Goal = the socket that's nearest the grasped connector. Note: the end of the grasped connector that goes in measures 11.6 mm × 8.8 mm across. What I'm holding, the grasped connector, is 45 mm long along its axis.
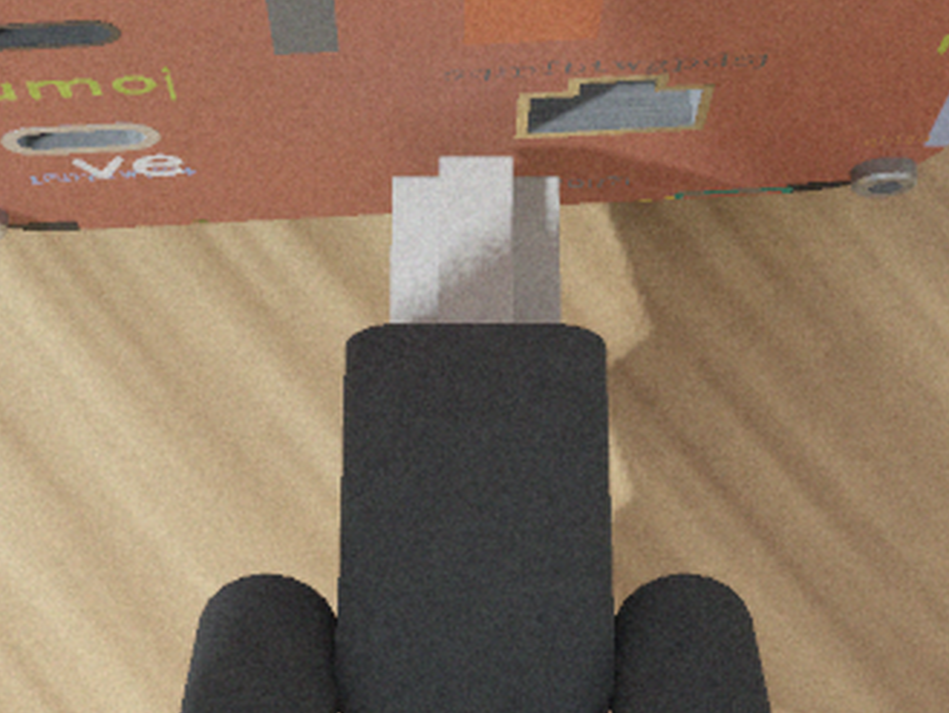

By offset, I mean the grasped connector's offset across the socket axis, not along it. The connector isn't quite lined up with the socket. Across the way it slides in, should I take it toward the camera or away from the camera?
toward

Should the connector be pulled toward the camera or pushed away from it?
pulled

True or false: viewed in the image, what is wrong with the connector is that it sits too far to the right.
False

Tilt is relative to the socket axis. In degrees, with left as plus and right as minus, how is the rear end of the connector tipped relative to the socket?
+2°

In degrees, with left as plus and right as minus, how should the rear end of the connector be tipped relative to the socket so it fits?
-2°

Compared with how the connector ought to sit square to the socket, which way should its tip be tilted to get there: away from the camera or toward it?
Toward it
